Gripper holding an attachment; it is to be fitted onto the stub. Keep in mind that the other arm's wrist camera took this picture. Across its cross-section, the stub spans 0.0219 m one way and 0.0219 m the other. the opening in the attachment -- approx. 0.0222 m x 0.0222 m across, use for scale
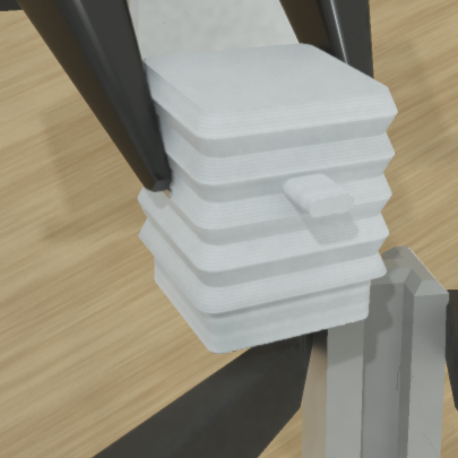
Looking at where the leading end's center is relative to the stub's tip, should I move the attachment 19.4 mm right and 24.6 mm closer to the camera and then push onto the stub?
Not yet. That move goes the wrong way. Tilt the attachment's back end 6° farther from the camera, pivoting on its leading end. Turn it 16° clockwise, as seen from its back end. Shift the attachment 19.4 mm right and 24.6 mm farther from the camera. Then slide it straight on.

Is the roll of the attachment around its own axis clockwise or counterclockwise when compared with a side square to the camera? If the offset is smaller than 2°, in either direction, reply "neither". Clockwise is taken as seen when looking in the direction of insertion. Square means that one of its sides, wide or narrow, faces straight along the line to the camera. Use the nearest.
counterclockwise

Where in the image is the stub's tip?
[373, 265]

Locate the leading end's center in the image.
[259, 297]

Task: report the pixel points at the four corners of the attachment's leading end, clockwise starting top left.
[151, 278], [297, 249], [372, 318], [212, 357]

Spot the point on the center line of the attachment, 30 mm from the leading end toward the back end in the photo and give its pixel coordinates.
[262, 118]

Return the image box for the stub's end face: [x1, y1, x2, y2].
[318, 246, 431, 285]

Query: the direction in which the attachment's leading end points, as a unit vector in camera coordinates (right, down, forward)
[-0.06, 0.92, 0.39]

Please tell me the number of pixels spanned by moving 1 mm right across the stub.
5.4

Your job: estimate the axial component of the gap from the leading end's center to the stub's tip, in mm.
3.7 mm

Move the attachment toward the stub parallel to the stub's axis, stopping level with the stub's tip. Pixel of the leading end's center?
[259, 319]

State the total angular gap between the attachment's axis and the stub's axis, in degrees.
6°
